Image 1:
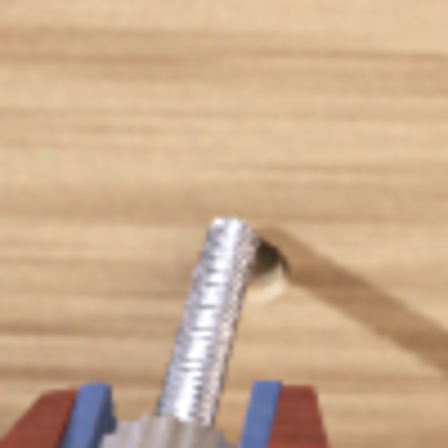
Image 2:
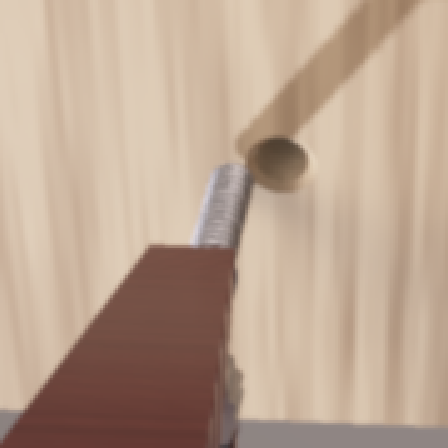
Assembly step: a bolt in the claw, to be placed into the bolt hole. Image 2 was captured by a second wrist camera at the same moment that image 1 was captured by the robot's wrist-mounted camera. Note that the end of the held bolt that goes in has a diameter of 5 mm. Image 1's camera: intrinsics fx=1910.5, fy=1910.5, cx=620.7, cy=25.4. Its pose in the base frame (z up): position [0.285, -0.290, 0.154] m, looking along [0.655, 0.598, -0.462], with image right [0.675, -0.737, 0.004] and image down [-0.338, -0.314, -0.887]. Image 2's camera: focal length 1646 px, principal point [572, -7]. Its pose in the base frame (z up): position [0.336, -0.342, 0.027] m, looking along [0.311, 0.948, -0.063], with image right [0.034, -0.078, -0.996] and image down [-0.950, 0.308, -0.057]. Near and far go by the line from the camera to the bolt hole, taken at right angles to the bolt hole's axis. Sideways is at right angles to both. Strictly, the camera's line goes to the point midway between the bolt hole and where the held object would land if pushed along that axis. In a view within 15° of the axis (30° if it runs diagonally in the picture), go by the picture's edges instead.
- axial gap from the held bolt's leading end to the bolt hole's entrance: 0.20 cm
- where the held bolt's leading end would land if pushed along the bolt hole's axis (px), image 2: [235, 168]

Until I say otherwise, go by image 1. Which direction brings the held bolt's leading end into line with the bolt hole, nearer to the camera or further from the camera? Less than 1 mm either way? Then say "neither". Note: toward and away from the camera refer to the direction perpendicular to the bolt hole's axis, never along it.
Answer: further

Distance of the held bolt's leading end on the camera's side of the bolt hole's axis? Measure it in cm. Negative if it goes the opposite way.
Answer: 0.44
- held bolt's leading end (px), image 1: [232, 237]
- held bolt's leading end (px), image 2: [233, 179]
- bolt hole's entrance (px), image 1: [249, 269]
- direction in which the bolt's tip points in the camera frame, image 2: [-0.03, -0.46, 0.89]
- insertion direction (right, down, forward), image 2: [-0.02, -0.52, 0.85]
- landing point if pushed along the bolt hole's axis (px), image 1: [236, 226]

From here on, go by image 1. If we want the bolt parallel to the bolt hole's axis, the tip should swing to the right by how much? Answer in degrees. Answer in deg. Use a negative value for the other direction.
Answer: 4

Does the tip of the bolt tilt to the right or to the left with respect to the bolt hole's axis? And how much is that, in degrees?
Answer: left, 4 deg
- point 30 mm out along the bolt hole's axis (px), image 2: [241, 356]
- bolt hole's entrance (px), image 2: [281, 165]
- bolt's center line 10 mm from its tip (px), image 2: [218, 233]

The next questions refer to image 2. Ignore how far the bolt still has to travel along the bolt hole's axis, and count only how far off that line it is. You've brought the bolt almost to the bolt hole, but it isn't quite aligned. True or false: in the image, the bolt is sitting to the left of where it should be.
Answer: True

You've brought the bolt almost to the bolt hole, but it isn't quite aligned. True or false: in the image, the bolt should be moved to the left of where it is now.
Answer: False

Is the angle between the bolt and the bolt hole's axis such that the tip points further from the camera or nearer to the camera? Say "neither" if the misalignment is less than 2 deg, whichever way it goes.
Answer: further

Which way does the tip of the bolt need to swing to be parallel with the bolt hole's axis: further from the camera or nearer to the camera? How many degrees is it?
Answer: nearer, 4 deg
